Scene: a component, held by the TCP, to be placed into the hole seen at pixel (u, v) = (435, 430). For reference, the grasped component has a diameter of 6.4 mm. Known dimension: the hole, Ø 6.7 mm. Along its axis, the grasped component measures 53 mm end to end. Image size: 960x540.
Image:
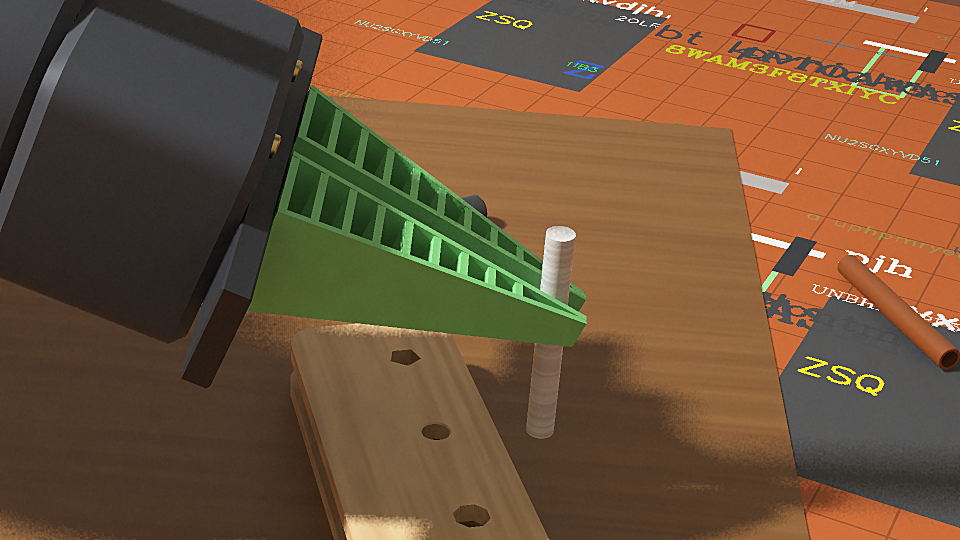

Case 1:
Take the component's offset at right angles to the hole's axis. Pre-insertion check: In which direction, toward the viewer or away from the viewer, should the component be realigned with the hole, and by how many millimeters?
Away from the viewer, 3.6 mm
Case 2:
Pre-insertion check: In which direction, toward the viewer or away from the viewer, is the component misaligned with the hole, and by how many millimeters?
Toward the viewer, 3.6 mm
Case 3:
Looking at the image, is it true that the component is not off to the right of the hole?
No
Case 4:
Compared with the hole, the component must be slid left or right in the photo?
Left
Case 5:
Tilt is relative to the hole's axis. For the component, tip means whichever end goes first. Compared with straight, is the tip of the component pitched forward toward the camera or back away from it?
The tip is pitched back away from the camera.
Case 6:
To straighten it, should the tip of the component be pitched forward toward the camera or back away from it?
The tip should be pitched forward toward the camera.
